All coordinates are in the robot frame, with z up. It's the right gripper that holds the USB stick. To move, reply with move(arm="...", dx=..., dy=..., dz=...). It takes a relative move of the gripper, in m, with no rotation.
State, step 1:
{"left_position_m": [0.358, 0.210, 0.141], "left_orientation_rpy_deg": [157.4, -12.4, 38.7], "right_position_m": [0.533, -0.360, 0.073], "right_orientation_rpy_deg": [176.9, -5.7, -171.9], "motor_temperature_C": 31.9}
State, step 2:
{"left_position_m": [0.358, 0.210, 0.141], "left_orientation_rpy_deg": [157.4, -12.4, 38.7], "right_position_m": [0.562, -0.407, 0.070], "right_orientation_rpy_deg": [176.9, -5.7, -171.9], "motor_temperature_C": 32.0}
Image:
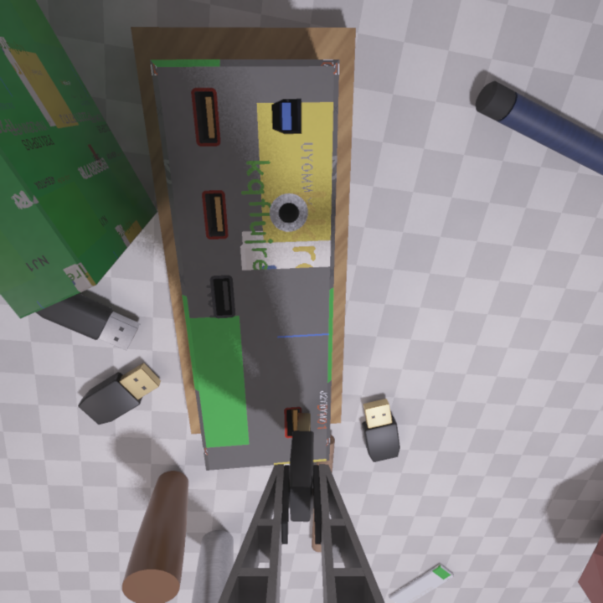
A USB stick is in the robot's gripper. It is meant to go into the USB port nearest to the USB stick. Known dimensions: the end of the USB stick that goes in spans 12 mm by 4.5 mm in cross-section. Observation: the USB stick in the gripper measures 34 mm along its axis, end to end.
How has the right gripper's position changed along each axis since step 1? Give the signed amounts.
[0.029, -0.047, -0.003]
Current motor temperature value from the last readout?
32.0 C
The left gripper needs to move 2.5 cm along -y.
move(arm="left", dx=0.000, dy=-0.025, dz=0.000)
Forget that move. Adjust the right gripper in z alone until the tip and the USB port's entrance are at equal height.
move(arm="right", dx=0.000, dy=0.000, dz=-0.001)
